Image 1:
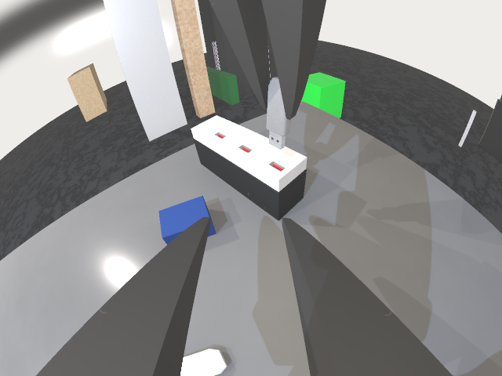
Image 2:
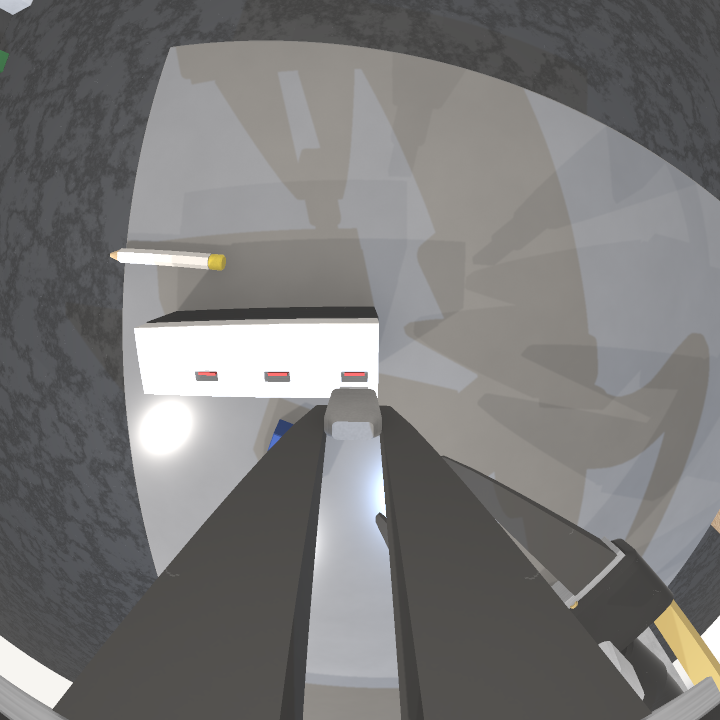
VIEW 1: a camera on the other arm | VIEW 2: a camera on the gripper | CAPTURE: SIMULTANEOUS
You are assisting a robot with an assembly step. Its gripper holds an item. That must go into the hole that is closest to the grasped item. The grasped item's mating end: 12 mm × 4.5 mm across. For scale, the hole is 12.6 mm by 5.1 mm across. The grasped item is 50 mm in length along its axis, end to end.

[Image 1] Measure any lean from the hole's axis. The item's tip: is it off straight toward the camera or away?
Toward, by 6°.

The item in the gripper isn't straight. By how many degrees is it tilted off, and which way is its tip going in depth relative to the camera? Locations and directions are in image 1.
6°, tip toward the camera

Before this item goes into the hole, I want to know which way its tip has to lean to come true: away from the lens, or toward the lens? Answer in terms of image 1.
Away from the lens

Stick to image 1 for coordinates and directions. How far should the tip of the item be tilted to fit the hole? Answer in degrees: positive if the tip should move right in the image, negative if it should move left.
+5°
